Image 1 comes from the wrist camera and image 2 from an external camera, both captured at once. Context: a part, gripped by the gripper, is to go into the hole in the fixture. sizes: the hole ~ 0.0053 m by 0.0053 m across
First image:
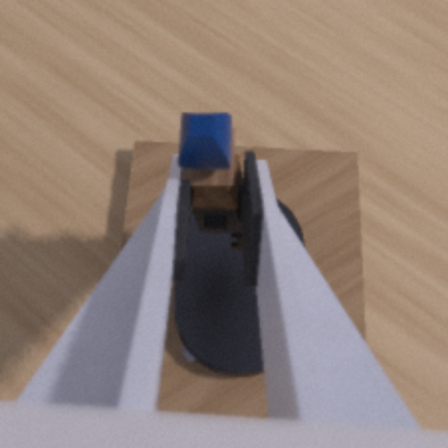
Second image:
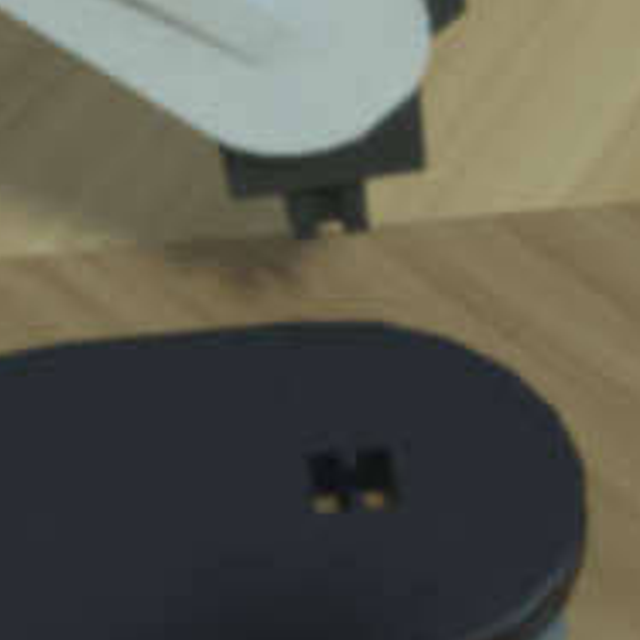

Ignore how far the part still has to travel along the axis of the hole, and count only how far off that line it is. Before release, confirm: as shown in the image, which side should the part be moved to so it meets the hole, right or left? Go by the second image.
Right
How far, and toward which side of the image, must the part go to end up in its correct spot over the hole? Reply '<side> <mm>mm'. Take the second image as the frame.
right 1.9mm
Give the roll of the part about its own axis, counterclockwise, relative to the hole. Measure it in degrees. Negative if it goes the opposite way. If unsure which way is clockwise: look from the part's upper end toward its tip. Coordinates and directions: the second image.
0.3
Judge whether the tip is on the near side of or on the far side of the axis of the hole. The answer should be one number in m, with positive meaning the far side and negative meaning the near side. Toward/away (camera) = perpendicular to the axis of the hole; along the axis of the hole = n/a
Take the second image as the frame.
0.0044
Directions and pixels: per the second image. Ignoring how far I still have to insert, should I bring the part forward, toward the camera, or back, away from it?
I should bring it forward.
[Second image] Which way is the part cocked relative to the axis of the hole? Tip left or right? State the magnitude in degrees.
right, 5.7°
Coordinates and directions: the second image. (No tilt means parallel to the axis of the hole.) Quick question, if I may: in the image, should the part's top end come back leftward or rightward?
It should come back 5.7° rightward.
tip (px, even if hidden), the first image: x=223, y=215
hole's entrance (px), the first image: x=241, y=240
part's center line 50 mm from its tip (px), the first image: x=201, y=126
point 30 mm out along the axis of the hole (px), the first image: x=245, y=189
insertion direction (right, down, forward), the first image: [0.01, 0.54, 0.84]
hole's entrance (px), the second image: x=353, y=479
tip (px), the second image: x=326, y=216
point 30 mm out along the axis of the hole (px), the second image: x=361, y=104
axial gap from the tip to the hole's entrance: 0.0179 m
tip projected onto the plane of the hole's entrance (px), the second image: x=323, y=430
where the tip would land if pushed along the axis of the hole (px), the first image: x=222, y=243
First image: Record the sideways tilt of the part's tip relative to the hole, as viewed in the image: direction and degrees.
Right, 5.0°
